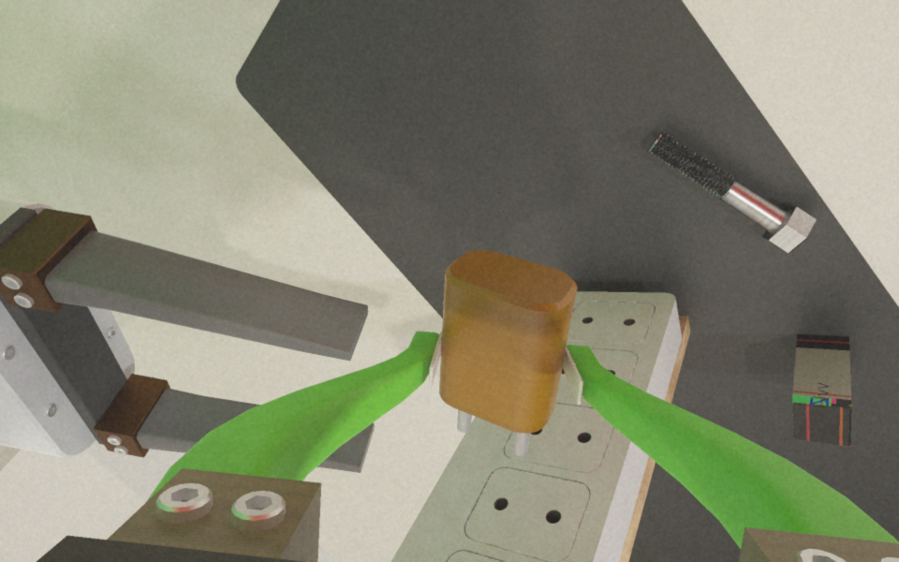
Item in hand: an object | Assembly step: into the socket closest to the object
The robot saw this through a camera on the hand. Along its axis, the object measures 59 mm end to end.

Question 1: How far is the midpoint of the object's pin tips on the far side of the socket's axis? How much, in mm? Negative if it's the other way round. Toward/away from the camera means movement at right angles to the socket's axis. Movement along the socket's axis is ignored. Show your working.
Leading end at [491, 440], socket at [526, 510]
Gap along the axis ≈ 31.1 mm
Pushed straight in, it lands at [517, 504]
Its miss has a component of 8.8 px away from the camera
Scale that way ≈ 2.52 px/mm
Offset = 8.8 / 2.52 = 3.5 mm
So: 3.5
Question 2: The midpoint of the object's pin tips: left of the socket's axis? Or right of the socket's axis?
left
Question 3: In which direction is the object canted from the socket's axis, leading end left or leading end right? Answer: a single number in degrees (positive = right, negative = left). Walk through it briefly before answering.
Leading end at [491, 440]
50 mm back along its center line: [507, 305]
If it were straight, that would be at [439, 311]
The difference has a component of 64.6 px right
At about 3.73 px/mm, that's 64.6 / 3.73 = 17.3 mm
Its tail end leans asin(17.3 / 50) = 20° that way, so its leading end points left
So: -20
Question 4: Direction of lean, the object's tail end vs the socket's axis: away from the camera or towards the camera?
towards
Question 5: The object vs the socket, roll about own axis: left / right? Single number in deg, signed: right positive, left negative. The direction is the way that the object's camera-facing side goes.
1
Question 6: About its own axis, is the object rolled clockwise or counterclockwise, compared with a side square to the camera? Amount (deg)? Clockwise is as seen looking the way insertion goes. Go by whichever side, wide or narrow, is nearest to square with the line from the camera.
19° clockwise
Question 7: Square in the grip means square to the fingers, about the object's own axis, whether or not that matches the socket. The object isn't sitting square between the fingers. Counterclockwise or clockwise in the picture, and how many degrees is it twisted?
Clockwise, 22°
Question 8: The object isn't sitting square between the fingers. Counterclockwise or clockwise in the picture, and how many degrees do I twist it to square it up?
Counterclockwise, 22°
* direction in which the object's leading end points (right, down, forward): [-0.05, 0.86, 0.51]
